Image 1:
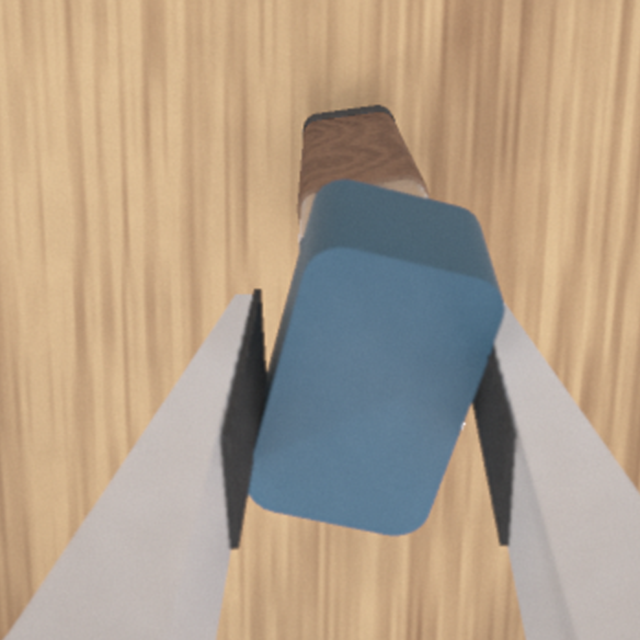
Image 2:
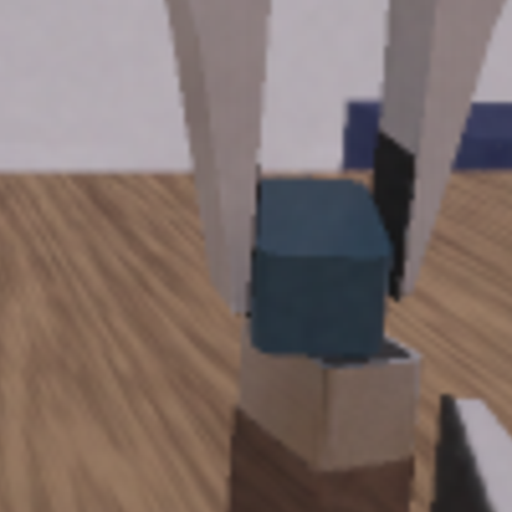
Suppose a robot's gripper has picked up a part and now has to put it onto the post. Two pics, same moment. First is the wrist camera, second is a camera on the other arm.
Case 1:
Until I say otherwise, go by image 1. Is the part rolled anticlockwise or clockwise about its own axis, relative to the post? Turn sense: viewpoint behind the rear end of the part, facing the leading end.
Clockwise
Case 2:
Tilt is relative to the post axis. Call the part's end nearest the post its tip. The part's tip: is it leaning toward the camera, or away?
toward
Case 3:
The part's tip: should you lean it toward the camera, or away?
away
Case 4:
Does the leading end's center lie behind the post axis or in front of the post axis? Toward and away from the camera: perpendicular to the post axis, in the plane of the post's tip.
In front
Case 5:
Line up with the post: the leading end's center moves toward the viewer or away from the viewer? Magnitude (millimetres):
Away, 5.9 mm
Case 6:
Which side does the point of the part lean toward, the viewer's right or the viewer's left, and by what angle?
The viewer's right, 4°
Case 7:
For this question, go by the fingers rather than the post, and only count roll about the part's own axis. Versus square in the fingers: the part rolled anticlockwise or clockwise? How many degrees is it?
Clockwise, 16 deg
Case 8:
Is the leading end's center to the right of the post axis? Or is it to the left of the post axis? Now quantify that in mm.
Left, 1.7 mm
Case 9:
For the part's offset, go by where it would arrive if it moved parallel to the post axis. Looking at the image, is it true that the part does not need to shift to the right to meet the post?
No
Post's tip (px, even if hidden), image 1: [383, 337]
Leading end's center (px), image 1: [368, 313]
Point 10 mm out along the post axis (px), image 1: [389, 369]
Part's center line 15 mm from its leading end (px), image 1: [369, 378]
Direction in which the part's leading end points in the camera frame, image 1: [0.00, -0.35, 0.94]
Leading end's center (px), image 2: [308, 309]
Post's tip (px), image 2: [329, 334]
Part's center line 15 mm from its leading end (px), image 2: [314, 237]
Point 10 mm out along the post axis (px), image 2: [333, 284]
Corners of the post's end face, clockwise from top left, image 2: [237, 311], [330, 303], [429, 359], [328, 371]
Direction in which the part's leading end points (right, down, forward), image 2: [-0.05, 0.94, 0.33]
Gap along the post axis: 3.6 mm
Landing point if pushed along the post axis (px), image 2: [306, 326]
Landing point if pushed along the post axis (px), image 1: [366, 303]
